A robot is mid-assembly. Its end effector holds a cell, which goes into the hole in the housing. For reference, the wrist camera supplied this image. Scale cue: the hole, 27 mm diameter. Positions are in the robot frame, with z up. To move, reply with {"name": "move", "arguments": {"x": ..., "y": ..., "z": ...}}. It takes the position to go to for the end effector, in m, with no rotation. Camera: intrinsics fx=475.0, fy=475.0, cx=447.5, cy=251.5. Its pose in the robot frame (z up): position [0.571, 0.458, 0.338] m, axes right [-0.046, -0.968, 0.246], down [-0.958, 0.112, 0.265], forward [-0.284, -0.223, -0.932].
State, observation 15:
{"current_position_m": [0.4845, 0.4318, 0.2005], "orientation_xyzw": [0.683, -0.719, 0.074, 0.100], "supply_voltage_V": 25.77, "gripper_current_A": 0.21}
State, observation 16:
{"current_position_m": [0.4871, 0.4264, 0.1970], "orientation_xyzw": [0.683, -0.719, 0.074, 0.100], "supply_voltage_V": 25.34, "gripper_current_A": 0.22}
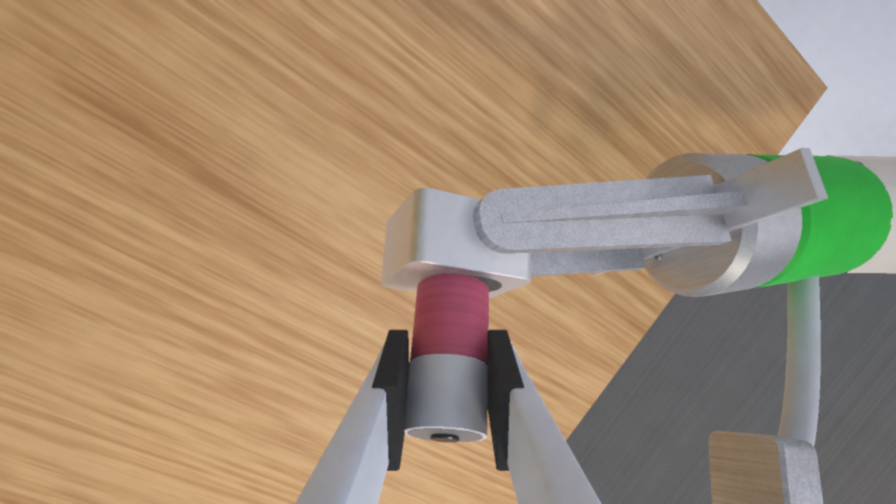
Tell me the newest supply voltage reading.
25.34 V

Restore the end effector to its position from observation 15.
{"name": "move", "arguments": {"x": 0.4845, "y": 0.4318, "z": 0.2005}}
